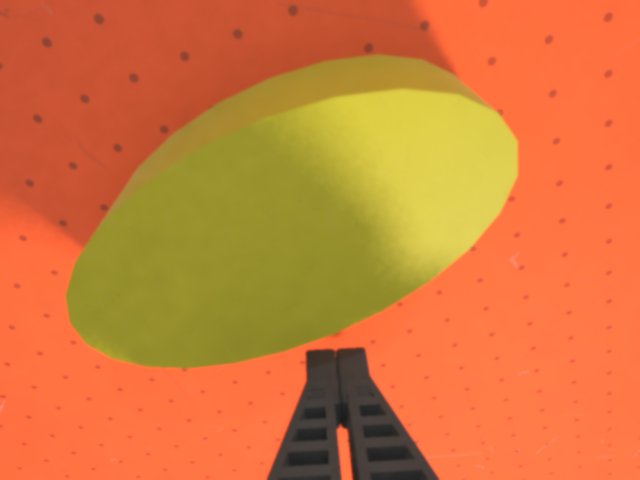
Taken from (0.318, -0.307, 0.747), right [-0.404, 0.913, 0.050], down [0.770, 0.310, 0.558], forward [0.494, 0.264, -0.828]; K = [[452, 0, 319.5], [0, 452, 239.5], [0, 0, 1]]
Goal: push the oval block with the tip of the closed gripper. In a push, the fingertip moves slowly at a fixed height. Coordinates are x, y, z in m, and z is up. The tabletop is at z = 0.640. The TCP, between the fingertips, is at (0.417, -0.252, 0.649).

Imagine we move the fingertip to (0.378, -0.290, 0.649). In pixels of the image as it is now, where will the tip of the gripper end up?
(265, 229)

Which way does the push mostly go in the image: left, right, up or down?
up

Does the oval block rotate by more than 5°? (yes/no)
yes

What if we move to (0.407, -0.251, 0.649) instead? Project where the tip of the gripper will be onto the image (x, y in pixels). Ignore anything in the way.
(352, 342)

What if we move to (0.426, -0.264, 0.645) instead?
(289, 359)
